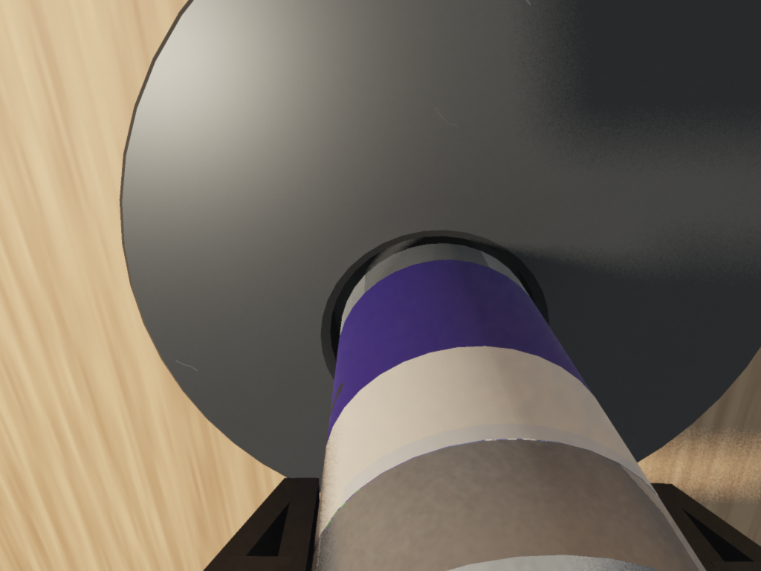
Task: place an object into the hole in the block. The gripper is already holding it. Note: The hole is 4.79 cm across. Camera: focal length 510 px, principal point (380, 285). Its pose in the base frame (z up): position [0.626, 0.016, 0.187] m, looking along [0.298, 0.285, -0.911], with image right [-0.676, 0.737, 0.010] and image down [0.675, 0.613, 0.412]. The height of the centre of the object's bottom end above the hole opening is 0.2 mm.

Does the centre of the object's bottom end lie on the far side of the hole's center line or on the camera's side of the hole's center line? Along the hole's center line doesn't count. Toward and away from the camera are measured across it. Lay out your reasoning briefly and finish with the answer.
Leading end at (435, 329), hole at (434, 338)
Gap along the axis ≈ 0.2 mm
Pushed straight in, it lands at (435, 329)
Its miss has a component of 9.4 px towards the camera
Scale that way ≈ 3.83 px/mm
Offset = 9.4 / 3.83 = 2.5 mm
So: camera's side
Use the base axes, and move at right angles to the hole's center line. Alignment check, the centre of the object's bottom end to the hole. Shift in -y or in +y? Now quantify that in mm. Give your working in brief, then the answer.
Move right ≈ -0.6 mm, along [-0.82, 0.57, 0.00]
Move away from the camera ≈ 2.5 mm, along [0.57, 0.82, 0.00]
y: -0.6 × 0.57 + 2.5 × 0.82 = 1.7 mm
So: +y, 1.7 mm
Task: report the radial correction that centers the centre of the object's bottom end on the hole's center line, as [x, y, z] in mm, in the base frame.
[1.9, 1.7, 0.0]
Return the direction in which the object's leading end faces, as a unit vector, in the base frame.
[0.00, 0.00, -1.00]
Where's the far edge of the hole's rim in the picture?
(452, 420)
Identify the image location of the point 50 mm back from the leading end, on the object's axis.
(476, 509)
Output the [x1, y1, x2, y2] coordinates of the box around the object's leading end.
[350, 249, 520, 399]
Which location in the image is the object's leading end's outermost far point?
(450, 397)
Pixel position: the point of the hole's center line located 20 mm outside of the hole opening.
(445, 391)
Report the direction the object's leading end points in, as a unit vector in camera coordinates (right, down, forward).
[-0.01, -0.41, 0.91]
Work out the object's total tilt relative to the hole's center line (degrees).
0°
